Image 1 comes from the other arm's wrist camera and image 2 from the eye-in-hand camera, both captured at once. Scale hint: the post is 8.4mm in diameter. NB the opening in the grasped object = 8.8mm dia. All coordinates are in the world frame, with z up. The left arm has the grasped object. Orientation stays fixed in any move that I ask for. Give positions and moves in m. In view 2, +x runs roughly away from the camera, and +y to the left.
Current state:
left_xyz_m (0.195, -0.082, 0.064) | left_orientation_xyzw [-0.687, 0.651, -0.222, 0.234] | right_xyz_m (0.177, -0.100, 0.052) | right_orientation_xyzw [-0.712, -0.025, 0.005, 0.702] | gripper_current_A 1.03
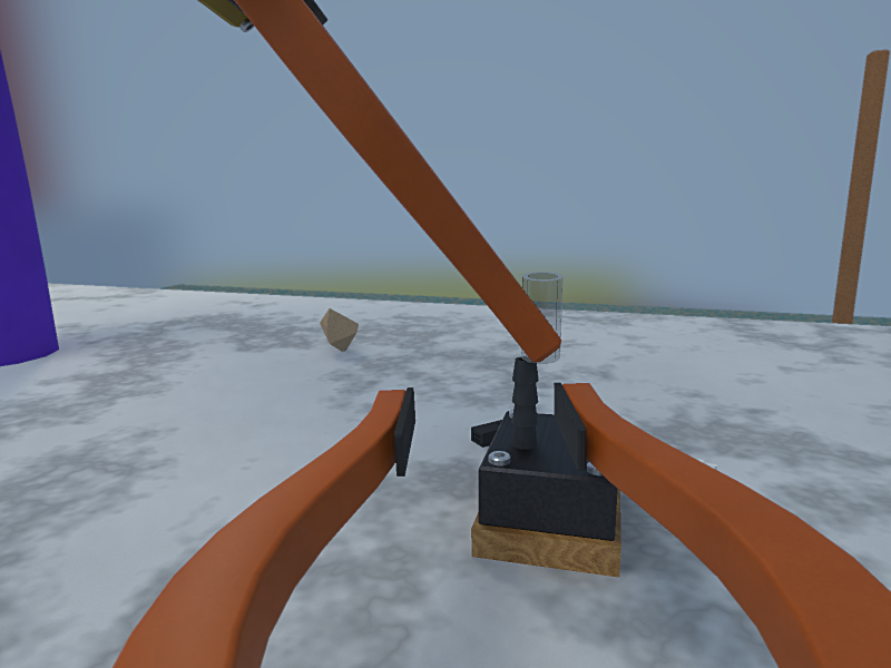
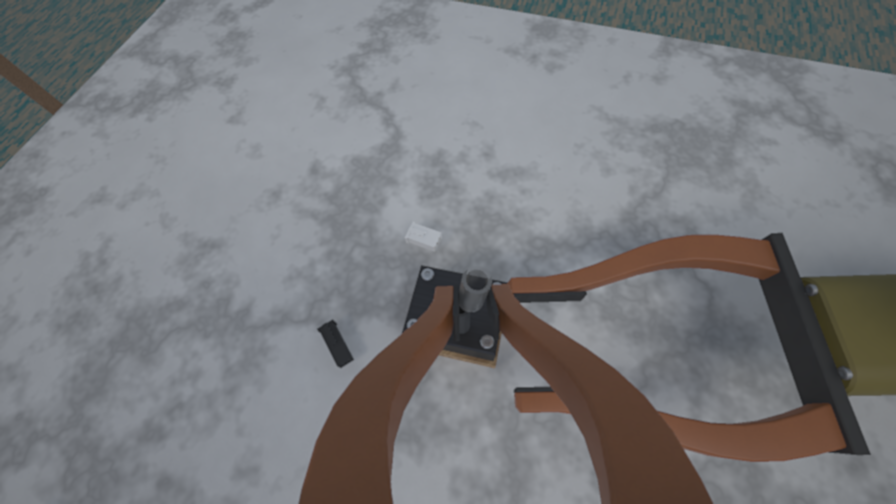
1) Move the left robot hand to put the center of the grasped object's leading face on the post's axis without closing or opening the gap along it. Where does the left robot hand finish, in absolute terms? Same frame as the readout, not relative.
(0.191, -0.078, 0.064)

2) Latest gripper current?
1.03 A
